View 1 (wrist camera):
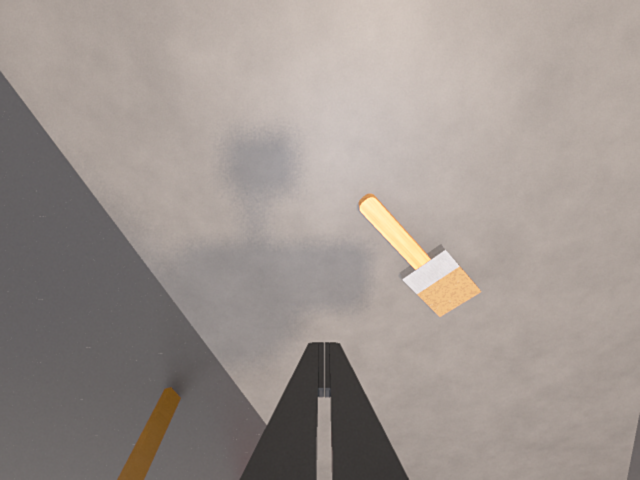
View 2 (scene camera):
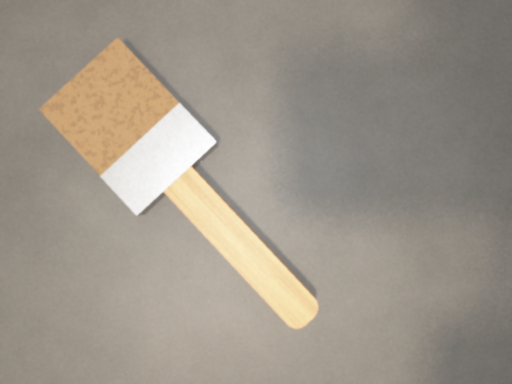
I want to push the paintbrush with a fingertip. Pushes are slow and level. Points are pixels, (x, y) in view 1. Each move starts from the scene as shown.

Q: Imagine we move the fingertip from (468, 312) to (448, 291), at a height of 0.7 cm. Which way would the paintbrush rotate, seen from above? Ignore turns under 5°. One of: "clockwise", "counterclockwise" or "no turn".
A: no turn

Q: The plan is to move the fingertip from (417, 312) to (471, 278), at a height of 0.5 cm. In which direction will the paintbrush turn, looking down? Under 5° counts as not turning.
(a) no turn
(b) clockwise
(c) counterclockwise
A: c

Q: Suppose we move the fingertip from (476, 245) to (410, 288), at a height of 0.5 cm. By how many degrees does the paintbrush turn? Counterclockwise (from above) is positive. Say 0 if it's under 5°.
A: -35

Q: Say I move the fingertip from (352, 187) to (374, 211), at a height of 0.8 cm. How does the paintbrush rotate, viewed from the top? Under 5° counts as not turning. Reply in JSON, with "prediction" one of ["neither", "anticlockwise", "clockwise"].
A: {"prediction": "neither"}

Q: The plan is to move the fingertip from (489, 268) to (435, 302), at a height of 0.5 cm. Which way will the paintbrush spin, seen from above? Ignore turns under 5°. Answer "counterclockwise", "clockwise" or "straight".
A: clockwise

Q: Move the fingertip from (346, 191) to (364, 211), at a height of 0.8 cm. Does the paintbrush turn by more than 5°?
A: No.

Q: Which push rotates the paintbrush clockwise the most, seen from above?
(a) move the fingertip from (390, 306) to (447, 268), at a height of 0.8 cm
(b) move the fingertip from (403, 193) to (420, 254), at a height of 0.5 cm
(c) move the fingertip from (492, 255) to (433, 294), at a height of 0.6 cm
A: (c)
